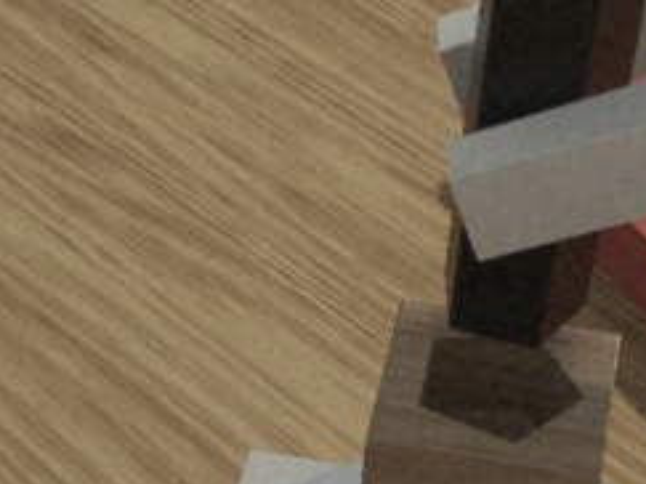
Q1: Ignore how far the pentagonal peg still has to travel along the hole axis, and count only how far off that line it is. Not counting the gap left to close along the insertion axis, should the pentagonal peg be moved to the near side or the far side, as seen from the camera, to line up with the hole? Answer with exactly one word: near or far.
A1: near

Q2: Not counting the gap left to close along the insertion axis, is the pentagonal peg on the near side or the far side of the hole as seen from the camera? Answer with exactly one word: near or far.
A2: far

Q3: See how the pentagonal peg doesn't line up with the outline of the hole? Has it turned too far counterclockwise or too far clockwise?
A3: counterclockwise

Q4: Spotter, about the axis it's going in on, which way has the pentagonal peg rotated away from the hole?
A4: Counterclockwise
